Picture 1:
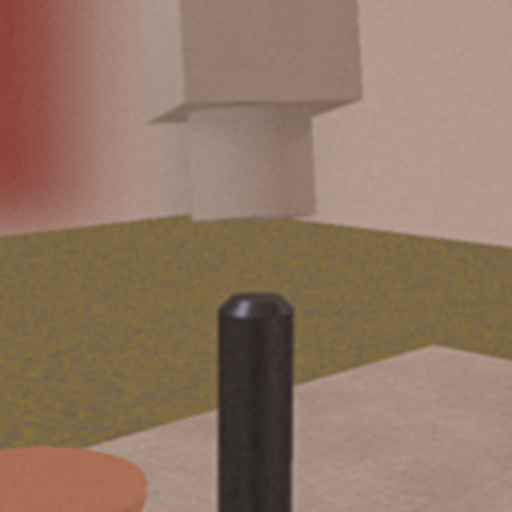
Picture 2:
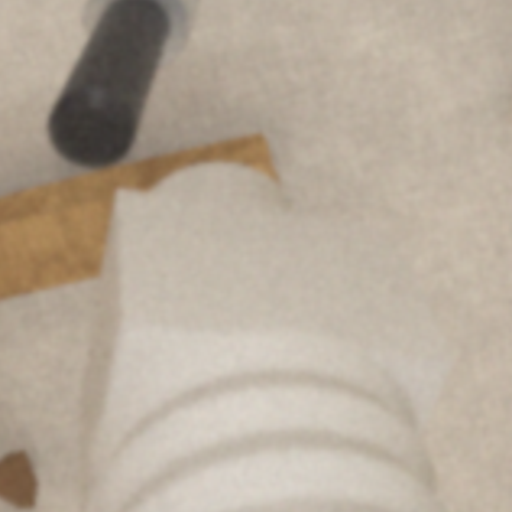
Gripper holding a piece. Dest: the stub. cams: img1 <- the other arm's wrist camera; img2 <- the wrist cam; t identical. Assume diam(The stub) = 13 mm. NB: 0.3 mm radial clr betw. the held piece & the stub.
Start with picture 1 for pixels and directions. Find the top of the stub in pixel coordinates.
(256, 297)
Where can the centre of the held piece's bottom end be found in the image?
(255, 219)
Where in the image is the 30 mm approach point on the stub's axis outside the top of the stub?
(258, 117)
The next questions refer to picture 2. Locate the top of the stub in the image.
(88, 135)
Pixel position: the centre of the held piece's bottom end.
(214, 234)
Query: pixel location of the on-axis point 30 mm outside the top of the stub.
(45, 245)
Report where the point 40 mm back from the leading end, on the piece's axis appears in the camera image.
(250, 435)
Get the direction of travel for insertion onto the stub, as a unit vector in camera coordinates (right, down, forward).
[0.00, -0.71, 0.70]
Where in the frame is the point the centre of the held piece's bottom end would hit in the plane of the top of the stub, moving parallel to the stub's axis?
(219, 198)
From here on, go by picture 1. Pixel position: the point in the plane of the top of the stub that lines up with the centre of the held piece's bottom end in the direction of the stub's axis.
(254, 274)
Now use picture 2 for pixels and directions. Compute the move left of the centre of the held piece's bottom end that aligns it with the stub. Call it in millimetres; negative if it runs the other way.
20.4
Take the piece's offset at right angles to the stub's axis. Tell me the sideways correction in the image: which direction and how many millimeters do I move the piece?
Left, 20.4 mm
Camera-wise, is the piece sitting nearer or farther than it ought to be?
farther
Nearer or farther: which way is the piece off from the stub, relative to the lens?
Farther
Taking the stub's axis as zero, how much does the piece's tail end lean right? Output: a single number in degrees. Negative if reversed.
9.2
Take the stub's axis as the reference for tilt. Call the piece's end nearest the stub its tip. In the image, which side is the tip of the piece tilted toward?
Left
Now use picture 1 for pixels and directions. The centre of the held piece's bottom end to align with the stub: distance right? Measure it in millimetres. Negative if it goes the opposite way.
0.4
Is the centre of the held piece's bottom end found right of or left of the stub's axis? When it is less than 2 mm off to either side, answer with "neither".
neither
